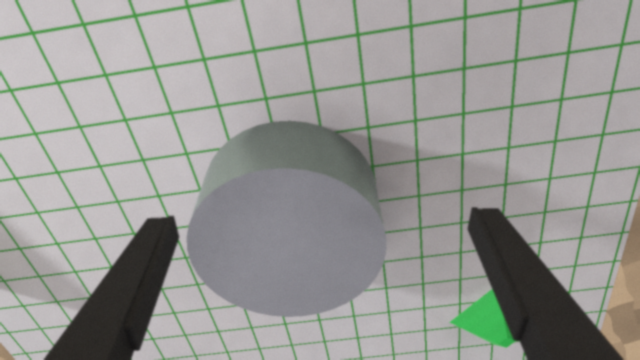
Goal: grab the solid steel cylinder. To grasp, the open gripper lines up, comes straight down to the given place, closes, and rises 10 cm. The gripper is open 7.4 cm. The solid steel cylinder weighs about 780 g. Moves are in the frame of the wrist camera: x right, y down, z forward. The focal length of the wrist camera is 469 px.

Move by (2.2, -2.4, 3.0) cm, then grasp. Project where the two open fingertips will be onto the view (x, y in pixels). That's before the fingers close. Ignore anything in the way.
(275, 142) and (509, 135)

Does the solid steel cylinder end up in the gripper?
No
